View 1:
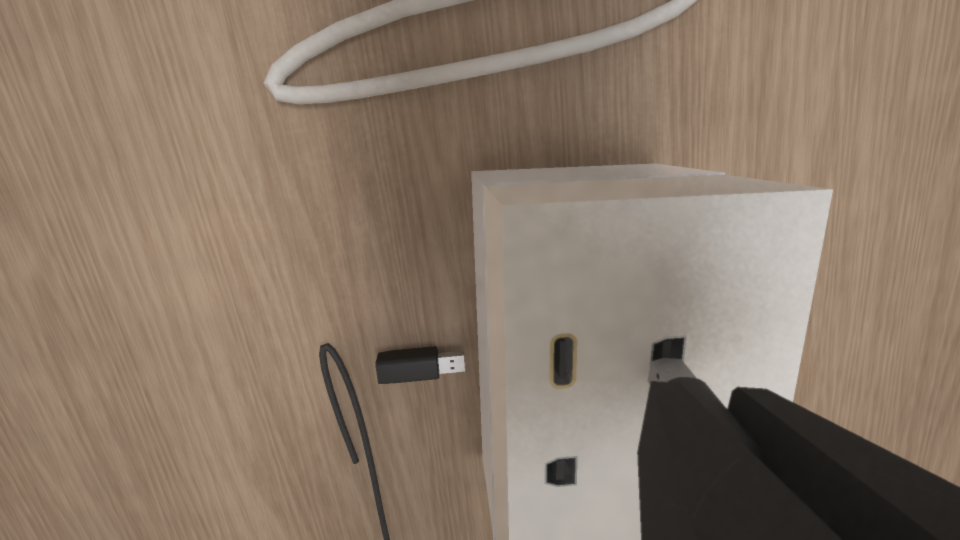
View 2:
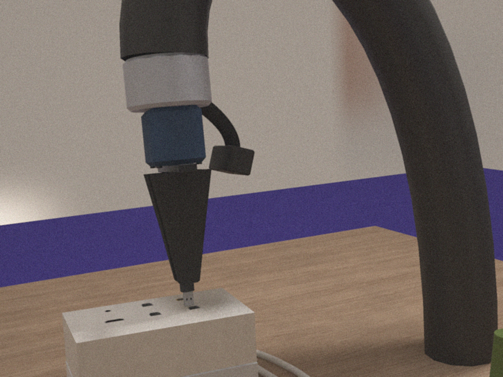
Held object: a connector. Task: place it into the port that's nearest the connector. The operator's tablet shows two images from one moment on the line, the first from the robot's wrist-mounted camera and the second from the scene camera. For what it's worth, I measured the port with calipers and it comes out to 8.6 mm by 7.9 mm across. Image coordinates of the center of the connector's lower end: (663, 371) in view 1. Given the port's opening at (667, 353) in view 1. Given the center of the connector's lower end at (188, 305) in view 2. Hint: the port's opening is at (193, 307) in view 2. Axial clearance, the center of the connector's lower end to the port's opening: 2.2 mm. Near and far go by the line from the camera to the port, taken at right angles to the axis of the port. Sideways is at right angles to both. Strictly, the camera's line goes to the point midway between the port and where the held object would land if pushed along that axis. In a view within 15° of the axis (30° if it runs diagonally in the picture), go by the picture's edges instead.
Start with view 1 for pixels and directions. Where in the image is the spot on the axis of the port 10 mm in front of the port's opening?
(688, 373)
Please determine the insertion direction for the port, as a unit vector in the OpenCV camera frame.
[-0.09, -0.28, 0.95]
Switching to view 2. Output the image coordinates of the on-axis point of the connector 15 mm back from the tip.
(187, 287)
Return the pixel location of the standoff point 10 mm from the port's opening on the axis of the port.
(193, 296)
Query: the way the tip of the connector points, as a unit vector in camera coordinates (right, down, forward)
[0.09, 0.99, 0.05]
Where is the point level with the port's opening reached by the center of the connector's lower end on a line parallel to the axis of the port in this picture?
(188, 307)
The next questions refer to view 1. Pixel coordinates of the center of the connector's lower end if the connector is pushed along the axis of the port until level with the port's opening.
(659, 367)
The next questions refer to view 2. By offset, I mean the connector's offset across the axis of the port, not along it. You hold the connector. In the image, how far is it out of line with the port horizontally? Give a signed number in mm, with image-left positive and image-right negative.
+4.1 mm
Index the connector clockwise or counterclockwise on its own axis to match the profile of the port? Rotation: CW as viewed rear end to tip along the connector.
Counterclockwise
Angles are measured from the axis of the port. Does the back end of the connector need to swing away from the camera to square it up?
No
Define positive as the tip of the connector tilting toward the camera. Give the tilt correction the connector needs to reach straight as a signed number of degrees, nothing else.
-6
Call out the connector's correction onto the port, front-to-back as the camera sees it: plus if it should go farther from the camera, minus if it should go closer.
-0.8 mm
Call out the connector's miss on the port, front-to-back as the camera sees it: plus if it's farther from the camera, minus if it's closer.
+0.8 mm
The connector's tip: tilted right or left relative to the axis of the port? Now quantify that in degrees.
Right, 2°
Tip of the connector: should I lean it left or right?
Left.
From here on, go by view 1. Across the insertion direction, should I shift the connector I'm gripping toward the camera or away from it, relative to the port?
I should shift it toward the camera.
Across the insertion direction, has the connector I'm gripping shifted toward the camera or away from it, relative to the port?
It has shifted away from the camera.
